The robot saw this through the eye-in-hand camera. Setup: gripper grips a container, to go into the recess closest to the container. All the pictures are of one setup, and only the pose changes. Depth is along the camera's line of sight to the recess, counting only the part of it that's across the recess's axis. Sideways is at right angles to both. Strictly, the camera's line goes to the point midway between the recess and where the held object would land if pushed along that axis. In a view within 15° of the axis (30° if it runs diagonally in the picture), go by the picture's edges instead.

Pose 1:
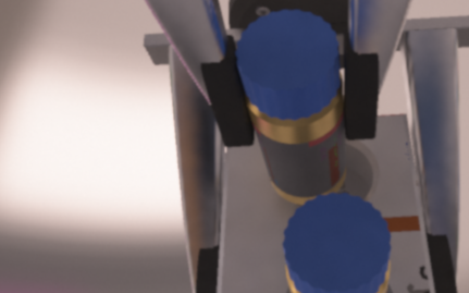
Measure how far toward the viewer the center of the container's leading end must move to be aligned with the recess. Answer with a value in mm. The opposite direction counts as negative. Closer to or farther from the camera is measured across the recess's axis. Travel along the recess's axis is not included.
-0.2
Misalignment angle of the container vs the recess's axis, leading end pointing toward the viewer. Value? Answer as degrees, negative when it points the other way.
-4
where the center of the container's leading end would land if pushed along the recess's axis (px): (308,175)
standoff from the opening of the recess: 1.8 mm

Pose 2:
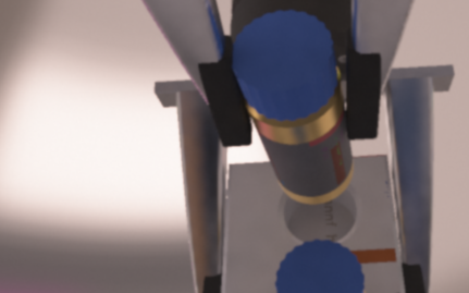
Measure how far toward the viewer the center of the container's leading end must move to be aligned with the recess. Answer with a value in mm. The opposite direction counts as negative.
-2.5
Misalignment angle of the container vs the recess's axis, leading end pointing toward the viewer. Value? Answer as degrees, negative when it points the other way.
-4
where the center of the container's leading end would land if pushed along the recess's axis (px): (319,214)
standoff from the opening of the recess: 31.1 mm

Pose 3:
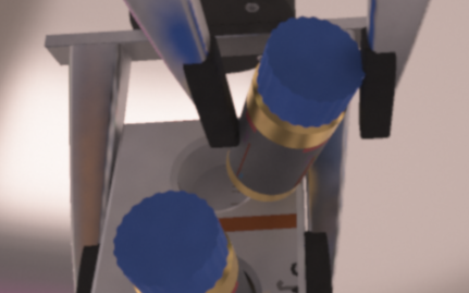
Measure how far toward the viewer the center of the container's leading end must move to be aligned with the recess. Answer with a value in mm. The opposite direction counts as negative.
-7.2
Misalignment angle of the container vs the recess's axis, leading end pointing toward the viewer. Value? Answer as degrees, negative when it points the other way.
-13
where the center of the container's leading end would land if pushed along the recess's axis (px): (265,175)
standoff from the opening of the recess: 4.8 mm

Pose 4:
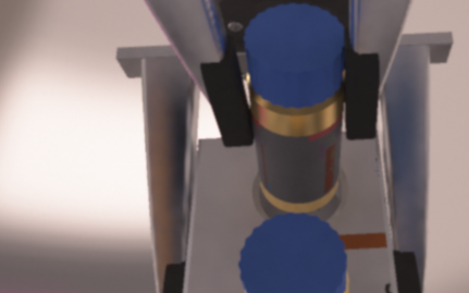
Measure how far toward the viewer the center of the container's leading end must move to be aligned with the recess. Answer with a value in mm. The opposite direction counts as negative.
-0.2
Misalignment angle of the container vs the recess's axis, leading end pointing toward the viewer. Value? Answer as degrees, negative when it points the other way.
2
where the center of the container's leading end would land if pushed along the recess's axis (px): (300,189)
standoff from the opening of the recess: 4.0 mm

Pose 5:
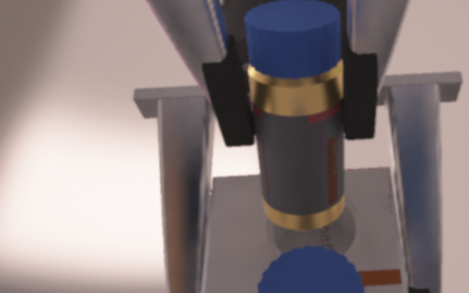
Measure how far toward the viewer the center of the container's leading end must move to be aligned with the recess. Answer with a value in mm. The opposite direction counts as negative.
-1.3
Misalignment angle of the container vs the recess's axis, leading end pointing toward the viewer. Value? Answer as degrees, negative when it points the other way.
18
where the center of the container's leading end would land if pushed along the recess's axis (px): (306,229)
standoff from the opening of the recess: 12.6 mm

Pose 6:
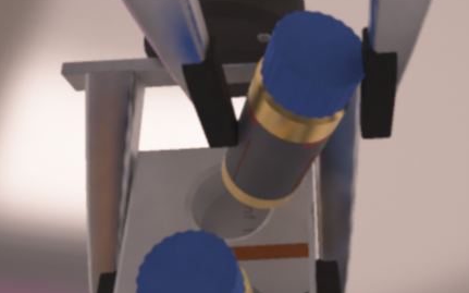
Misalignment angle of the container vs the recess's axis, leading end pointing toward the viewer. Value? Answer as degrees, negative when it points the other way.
-8
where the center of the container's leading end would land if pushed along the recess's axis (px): (264,197)
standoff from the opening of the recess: 14.1 mm

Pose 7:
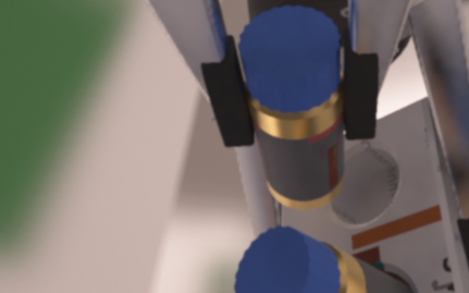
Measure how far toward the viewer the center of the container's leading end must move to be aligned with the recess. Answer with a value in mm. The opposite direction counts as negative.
7.3
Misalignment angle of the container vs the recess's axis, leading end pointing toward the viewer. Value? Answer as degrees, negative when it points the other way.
-25
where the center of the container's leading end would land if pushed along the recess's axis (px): (333,195)
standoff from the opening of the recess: 15.1 mm

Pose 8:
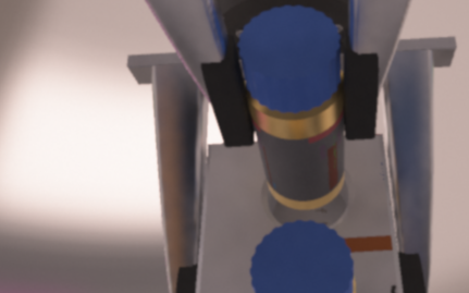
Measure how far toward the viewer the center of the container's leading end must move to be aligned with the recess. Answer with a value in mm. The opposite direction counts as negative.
0.0
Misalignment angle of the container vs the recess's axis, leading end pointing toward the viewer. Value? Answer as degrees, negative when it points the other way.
0
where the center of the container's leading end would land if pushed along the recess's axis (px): (307,192)
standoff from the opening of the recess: 9.3 mm
